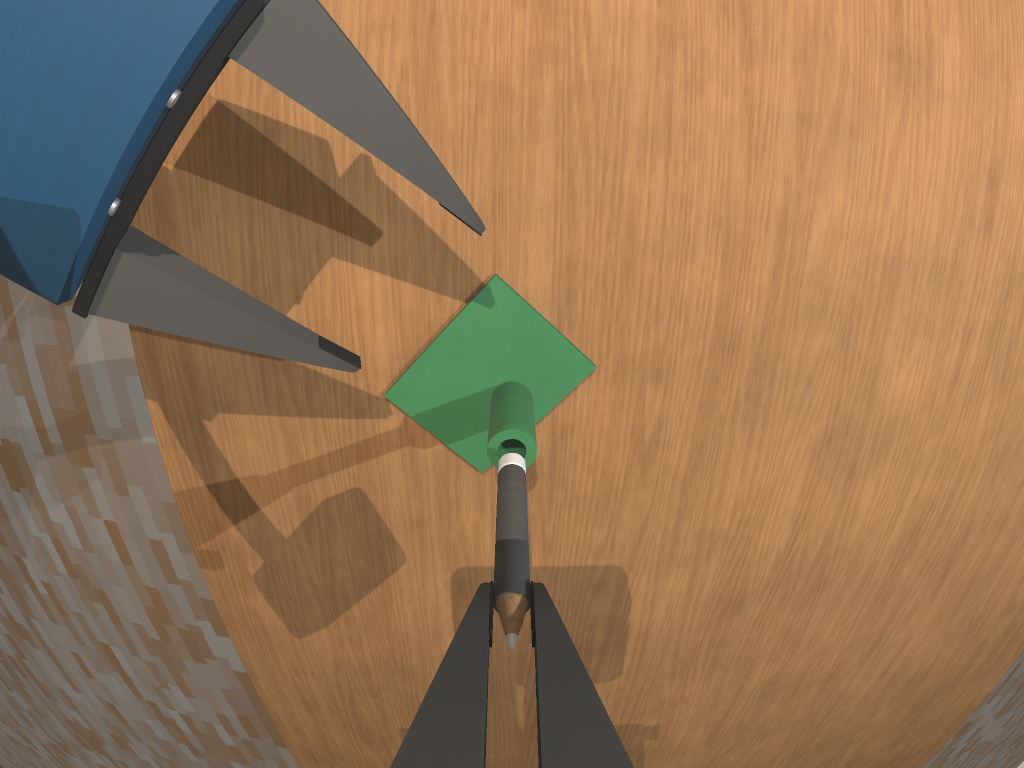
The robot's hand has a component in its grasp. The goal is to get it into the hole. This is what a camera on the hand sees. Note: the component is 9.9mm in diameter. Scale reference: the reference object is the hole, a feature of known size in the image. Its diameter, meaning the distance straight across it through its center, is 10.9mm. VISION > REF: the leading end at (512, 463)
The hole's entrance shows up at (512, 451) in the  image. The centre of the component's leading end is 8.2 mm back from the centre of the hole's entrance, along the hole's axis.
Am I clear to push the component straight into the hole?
Yes. It's lined up and straight, so push it straight in.
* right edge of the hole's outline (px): (526, 451)
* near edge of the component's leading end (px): (512, 453)
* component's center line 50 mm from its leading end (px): (512, 554)
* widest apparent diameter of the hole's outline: 29 px
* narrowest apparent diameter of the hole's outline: 24 px
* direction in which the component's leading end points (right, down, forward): [0.00, -0.41, 0.91]
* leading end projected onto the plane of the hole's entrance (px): (512, 451)
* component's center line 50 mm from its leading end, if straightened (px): (512, 554)
